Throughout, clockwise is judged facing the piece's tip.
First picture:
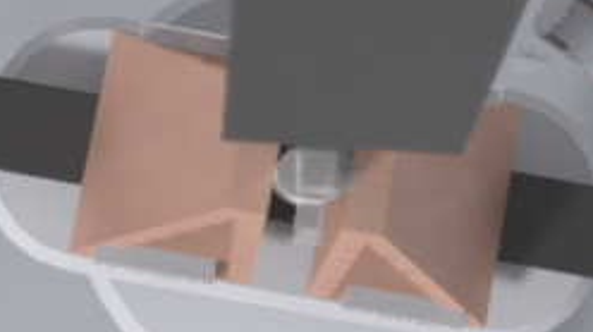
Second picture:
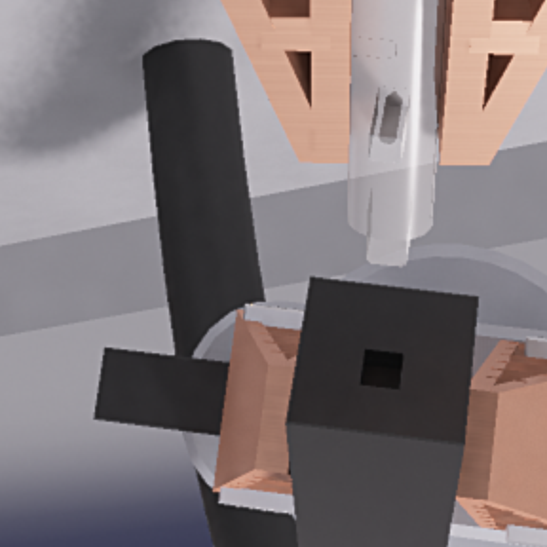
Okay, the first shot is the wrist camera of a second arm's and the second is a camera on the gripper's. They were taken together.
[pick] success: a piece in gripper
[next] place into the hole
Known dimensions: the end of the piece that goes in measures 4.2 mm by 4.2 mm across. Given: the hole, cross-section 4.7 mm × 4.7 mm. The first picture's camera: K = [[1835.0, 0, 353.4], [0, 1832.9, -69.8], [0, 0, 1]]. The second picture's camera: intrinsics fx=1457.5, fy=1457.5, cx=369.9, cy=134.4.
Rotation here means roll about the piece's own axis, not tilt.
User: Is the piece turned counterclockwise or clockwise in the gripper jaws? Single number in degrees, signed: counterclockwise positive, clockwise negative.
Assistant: 7
